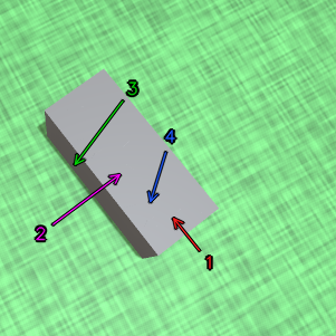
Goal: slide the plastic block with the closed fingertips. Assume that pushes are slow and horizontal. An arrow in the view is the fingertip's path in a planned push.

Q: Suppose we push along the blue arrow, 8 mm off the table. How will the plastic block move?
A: It slides, and turns clockwise by about 30° (seen from above).
